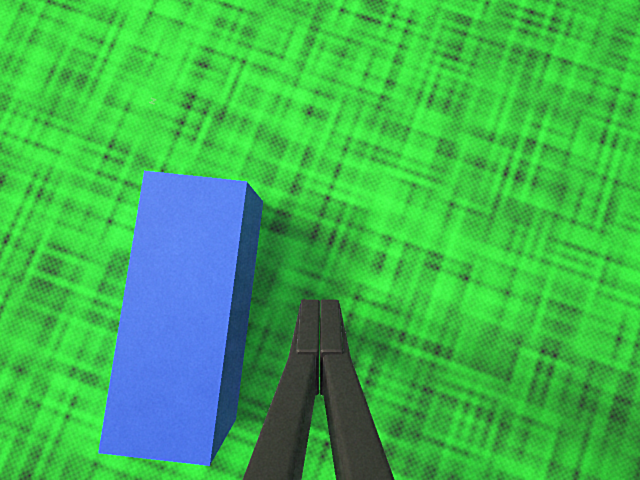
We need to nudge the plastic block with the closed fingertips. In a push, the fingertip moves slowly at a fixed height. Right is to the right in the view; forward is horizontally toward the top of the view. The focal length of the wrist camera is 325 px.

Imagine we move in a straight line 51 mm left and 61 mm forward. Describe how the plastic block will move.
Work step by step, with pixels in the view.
The push goes from [319, 319] to [194, 167].
In the view, it goes mostly up.
The center of mass is at [194, 306].
The push's line passes right of the center of mass.
Pushing up, right of the center of mass, turns it counterclockwise.
Answer: It slides, and turns counterclockwise by about 30° (seen from above).

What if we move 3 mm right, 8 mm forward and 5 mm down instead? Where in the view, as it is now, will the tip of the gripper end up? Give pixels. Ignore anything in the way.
[327, 296]
